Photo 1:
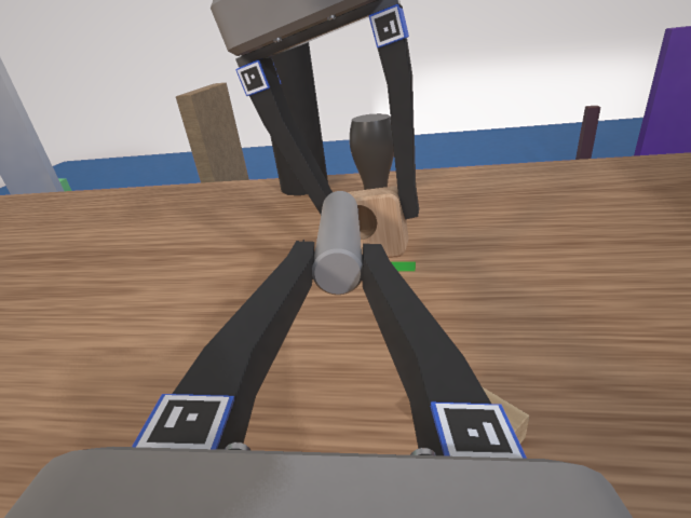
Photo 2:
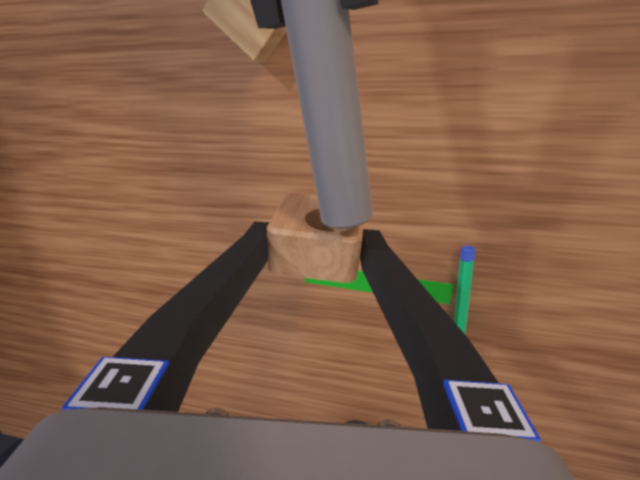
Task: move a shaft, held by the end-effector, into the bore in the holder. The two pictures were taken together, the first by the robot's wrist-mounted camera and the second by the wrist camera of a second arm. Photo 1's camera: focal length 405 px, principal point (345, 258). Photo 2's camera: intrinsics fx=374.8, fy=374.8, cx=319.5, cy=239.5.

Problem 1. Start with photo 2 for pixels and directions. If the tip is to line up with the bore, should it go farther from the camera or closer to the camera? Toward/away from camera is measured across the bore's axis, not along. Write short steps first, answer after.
Photo 2: tip at (347, 219), bore at (330, 219)
Photo 1: tip at (340, 207), bore at (359, 222)
Let g be the gap along the axis, d the offset away from photo 2's camera, and s the offset to the right in photo 2
s ≈ 8.0 mm
In photo 2 it looks 0.7 mm out along the axis: 0.89 g + 0.46 d - 0.01 s = 0.7
In photo 1 it looks -16.4 mm across the axis (right is positive): 0.72 d - 0.69 s = -16.4
Solving: g = 8.7 mm, d = -15.1 mm
Answer: Farther
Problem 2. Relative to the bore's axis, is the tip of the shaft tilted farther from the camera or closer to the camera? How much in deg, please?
Closer, 5°
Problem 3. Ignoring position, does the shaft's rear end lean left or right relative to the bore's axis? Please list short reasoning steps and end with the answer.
Tip at (347, 219)
50 mm back along its center line: (329, 103)
If it were straight, that would be at (359, 103)
The difference has a component of 29.3 px left
At about 2.57 px/mm, that's 29.3 / 2.57 = 11.4 mm
Its rear end leans asin(11.4 / 50) = 13° that way, so its tip points right
Answer: Left
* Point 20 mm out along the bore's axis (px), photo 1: (352, 231)
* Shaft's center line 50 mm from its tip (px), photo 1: (339, 233)
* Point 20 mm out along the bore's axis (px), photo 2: (333, 181)
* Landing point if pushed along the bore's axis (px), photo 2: (345, 235)
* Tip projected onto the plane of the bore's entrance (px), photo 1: (343, 204)
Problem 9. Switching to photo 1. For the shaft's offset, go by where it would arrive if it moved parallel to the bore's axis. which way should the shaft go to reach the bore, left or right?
right
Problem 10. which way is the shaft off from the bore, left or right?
left
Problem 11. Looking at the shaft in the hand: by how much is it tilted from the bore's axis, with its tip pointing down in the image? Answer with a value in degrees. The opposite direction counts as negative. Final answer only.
-1
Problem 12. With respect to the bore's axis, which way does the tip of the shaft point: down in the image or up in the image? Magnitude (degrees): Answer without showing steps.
Up, 1°
